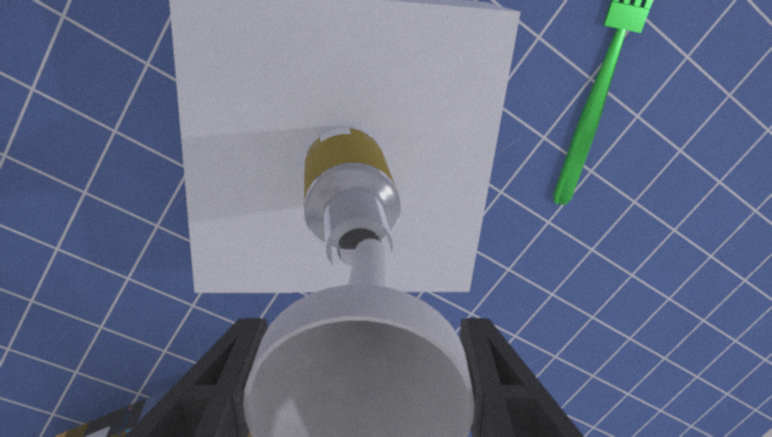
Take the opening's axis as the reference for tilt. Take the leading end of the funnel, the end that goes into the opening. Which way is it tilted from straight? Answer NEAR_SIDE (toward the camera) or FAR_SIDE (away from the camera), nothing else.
FAR_SIDE
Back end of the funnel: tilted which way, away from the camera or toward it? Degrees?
Toward the camera, 4°
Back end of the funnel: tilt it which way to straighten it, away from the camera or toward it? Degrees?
Away from the camera, 4°
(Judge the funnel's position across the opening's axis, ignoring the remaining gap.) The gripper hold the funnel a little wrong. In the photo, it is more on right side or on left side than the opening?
Right side
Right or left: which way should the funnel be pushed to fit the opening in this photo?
It should be pushed to the left.
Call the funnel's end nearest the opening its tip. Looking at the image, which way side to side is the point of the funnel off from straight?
Right
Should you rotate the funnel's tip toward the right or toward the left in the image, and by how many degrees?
Toward the left, 7°
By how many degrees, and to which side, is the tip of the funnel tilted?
7° to the right
